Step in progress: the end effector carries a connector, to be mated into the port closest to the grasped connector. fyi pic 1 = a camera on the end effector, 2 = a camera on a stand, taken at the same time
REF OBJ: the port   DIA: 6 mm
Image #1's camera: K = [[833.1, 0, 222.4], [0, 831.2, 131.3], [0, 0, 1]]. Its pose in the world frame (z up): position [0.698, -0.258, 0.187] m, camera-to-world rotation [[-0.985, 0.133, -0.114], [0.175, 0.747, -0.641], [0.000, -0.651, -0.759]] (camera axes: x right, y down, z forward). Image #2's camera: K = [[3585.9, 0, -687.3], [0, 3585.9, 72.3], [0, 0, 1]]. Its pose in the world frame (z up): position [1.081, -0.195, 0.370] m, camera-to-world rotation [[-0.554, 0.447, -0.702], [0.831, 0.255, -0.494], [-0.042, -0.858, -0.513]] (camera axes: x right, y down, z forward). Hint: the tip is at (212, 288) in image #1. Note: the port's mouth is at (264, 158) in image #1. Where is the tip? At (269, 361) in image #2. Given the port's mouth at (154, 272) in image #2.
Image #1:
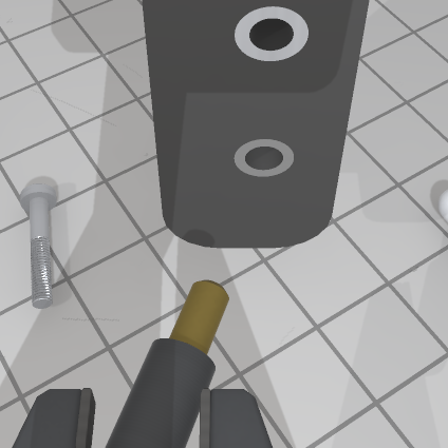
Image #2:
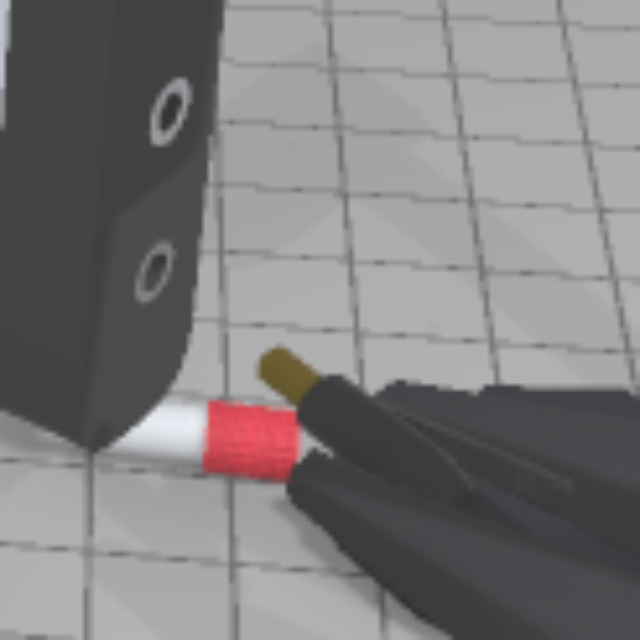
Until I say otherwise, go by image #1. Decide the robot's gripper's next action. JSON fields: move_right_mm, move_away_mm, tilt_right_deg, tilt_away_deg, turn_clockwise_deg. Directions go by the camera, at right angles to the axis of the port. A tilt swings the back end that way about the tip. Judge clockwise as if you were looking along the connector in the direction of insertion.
{"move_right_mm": 7.9, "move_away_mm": -0.1, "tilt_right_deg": 20, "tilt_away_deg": 1, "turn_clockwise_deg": 0}
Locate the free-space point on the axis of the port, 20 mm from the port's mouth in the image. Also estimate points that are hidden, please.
(268, 268)
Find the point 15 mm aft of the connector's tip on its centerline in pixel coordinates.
(171, 384)
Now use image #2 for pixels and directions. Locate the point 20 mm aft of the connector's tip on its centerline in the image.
(369, 438)
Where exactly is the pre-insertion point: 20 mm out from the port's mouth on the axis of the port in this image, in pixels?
(281, 325)
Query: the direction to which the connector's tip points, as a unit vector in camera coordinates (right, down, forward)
[-0.44, -0.44, 0.78]
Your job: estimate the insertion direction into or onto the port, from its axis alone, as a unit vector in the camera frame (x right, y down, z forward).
[-0.72, -0.33, 0.61]
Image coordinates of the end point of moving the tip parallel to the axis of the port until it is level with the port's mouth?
(122, 298)
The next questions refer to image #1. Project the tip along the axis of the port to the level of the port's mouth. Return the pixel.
(213, 159)
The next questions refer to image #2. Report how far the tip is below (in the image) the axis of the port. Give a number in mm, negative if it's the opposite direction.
5
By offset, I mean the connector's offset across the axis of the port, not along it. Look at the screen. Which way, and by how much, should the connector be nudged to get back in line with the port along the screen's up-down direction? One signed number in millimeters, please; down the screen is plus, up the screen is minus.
-5 mm
